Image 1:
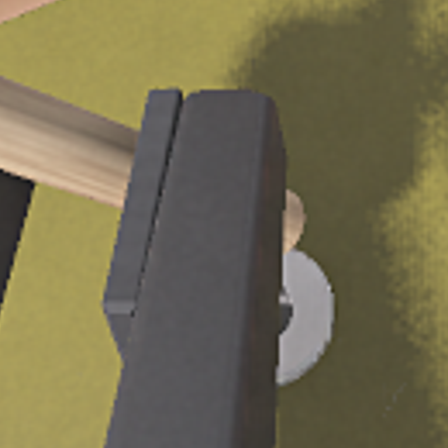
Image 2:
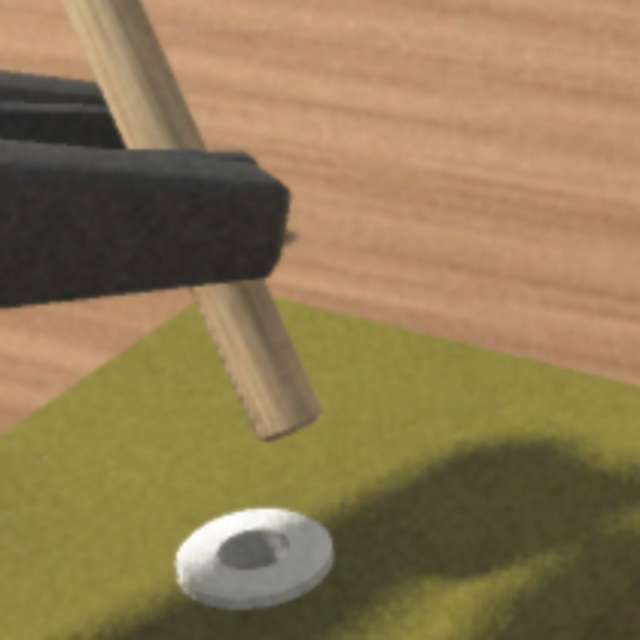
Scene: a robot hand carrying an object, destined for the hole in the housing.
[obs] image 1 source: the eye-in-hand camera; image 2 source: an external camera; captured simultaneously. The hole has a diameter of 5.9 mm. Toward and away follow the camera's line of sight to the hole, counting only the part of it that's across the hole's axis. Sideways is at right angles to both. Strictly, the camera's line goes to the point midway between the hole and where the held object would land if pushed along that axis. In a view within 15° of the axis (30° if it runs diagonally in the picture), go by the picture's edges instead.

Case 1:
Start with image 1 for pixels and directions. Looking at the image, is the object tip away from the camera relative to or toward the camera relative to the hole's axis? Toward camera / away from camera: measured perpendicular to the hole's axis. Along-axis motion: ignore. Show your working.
Image 1: tip at (280, 225), hole at (258, 311)
Image 2: tip at (292, 430), hole at (253, 549)
Let g be the gap along the axis, d the offset away from image 1's camera, and s the offset to the right in image 1
s ≈ 4.7 mm
In image 1 it looks 4.9 mm out along the axis: 0.36 g + 0.93 d - 0.04 s = 4.9
In image 2 it looks 8.6 mm out along the axis: 0.84 g + 0.43 d - 0.33 s = 8.6
Solving: g = 11.6 mm, d = 1.0 mm
Answer: Away

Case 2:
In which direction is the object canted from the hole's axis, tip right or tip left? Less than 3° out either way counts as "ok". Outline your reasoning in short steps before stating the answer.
Tip at (280, 225)
20 mm back along its center line: (101, 159)
If it were straight, that would be at (229, 118)
The difference has a component of 133.4 px left
At about 14.96 px/mm, that's 133.4 / 14.96 = 8.9 mm
Its upper end leans asin(8.9 / 20) = 26° that way, so its tip points right
Answer: Right
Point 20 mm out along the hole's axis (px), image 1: (208, 225)
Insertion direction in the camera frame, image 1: [0.06, 0.49, 0.87]
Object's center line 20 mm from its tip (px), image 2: (187, 194)
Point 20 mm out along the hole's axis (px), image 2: (220, 332)
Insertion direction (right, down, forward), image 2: [0.08, 0.88, 0.46]
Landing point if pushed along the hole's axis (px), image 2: (309, 554)
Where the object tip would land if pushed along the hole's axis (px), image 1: (303, 274)

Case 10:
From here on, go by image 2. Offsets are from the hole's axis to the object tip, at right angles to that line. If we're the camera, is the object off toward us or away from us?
toward us

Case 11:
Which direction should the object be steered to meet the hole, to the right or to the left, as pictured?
It should be steered to the left.

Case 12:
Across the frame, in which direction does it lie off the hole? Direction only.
right
